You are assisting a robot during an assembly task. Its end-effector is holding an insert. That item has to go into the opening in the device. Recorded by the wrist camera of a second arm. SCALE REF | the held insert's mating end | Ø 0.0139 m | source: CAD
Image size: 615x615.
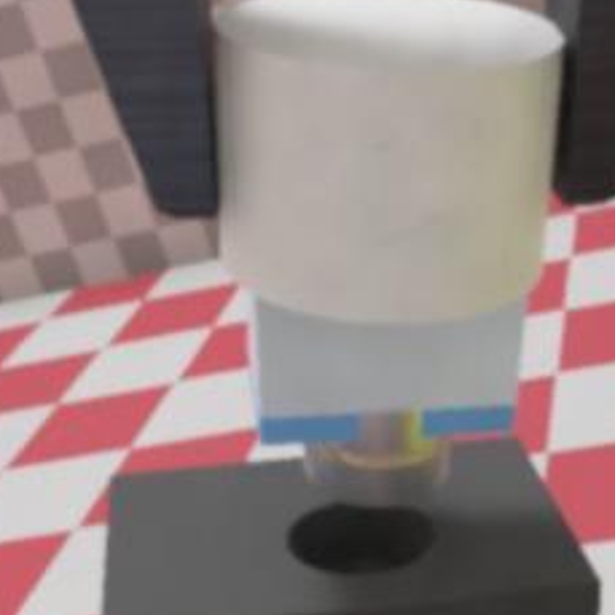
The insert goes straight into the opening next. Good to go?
Not yet. Tilt the insert's back end 3.0 deg left and 4.1 deg farther from the camera, pivoting on its tip. Move the insert 1.6 mm left and 1.4 mm closer to the camera. Then guide it straight in.
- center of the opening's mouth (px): (361, 534)
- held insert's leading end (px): (376, 469)
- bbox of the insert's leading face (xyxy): [307, 435, 444, 507]
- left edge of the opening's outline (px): (288, 537)
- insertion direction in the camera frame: [0.00, 0.91, 0.41]
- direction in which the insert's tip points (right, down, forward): [-0.06, 0.88, 0.47]
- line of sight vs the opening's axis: 59.7 deg
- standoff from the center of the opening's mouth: 6.3 mm
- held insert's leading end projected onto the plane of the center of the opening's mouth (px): (378, 526)
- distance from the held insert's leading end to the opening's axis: 2.1 mm
